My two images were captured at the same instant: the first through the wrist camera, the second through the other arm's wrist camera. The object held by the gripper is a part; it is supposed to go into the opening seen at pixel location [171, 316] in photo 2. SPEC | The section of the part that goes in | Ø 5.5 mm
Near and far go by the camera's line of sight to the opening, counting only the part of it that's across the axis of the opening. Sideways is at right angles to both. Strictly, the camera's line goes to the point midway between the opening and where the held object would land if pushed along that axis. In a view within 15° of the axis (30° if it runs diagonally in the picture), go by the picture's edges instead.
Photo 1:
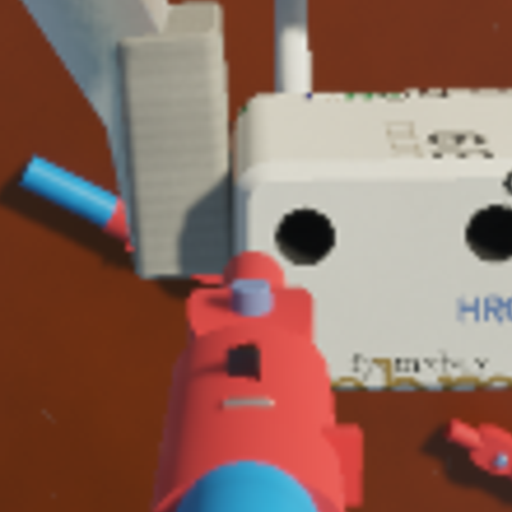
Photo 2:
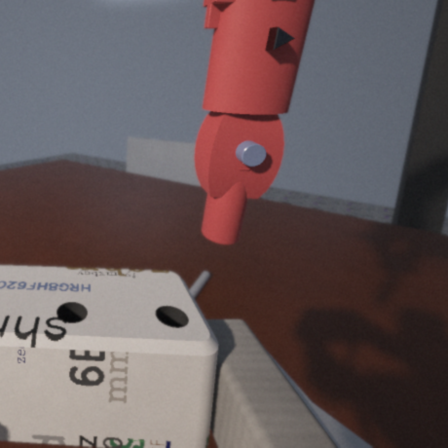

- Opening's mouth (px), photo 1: (305, 237)
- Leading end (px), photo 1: (253, 281)
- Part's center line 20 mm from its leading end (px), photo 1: (251, 373)
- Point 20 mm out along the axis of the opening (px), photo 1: (315, 339)
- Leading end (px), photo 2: (219, 235)
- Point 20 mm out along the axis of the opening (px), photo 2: (178, 215)
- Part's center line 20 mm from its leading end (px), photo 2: (243, 112)
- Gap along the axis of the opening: 18.6 mm
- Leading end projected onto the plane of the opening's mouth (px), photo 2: (209, 336)
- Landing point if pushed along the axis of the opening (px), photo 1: (251, 193)
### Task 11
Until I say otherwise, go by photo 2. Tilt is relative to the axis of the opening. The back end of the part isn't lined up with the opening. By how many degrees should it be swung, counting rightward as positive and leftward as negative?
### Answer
-4°
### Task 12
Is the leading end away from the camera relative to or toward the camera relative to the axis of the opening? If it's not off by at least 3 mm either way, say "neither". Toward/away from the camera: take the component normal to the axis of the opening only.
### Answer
neither
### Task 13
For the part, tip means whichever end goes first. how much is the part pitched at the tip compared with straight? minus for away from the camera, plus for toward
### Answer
-7°
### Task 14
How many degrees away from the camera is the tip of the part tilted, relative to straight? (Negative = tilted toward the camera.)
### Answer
7°
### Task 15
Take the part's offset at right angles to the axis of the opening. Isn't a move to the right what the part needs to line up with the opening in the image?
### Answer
No
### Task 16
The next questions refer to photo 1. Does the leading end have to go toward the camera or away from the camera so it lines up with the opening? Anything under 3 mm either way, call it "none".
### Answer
Away
